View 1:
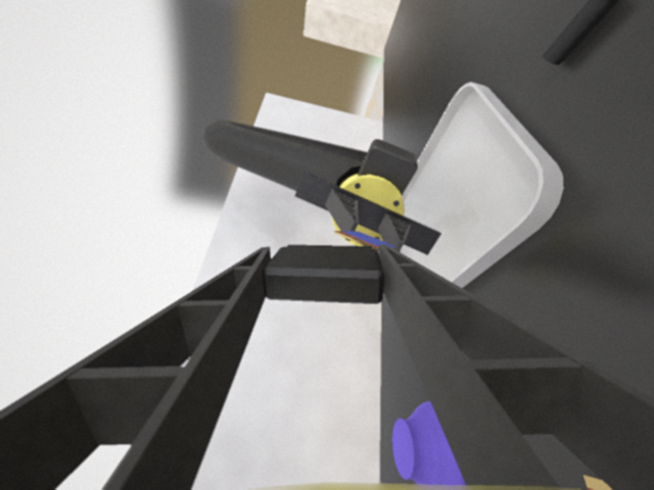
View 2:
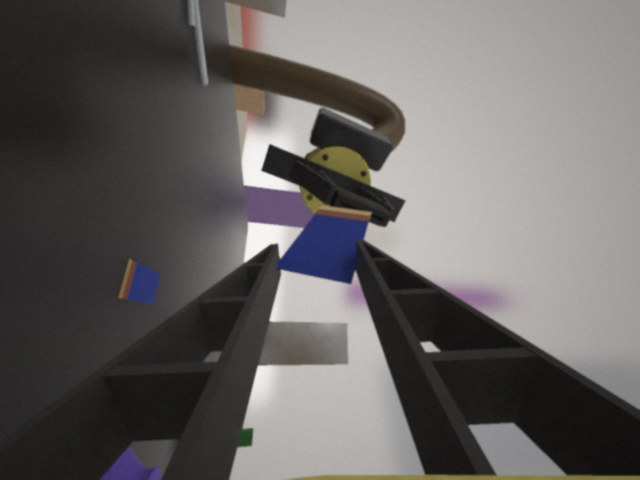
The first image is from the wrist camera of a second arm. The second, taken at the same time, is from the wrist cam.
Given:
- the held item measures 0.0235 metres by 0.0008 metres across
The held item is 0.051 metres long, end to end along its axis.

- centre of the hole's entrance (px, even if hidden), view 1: (329, 254)
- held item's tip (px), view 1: (359, 242)
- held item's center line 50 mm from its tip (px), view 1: (375, 238)
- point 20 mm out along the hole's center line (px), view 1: (333, 237)
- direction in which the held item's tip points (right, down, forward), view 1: [-0.31, 0.06, -0.95]
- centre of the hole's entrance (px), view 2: (361, 211)
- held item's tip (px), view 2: (345, 209)
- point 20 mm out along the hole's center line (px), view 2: (370, 221)
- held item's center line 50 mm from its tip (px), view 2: (311, 274)
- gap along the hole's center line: 13.6 mm
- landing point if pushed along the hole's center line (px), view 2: (342, 203)
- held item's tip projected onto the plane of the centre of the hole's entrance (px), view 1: (360, 255)

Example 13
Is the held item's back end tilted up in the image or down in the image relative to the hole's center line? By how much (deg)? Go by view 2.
down, 10 degrees

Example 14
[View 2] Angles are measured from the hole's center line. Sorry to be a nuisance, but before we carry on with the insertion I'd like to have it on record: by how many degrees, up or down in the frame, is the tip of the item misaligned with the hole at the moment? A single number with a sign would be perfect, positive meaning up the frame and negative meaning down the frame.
+10°

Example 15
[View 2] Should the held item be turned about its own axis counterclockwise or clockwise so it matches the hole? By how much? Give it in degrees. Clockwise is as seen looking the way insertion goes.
clockwise, 19 degrees

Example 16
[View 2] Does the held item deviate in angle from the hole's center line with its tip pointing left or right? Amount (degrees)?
right, 18 degrees

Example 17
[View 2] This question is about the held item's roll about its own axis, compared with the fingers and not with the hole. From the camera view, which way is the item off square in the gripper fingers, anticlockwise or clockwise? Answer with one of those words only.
clockwise

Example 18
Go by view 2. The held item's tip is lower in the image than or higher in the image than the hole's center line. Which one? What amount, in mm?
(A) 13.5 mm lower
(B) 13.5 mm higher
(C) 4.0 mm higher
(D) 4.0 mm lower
C

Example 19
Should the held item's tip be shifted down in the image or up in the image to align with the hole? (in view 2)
down
